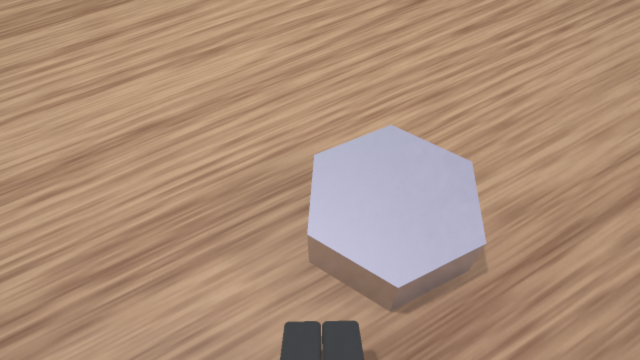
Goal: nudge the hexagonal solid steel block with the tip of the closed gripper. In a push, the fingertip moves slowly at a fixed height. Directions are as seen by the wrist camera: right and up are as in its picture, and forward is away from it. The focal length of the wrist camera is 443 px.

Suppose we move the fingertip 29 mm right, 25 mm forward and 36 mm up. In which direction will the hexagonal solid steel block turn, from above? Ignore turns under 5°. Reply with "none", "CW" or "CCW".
CCW

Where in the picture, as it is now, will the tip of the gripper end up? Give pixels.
[422, 199]

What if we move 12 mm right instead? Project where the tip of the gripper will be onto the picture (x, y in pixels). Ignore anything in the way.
[375, 359]
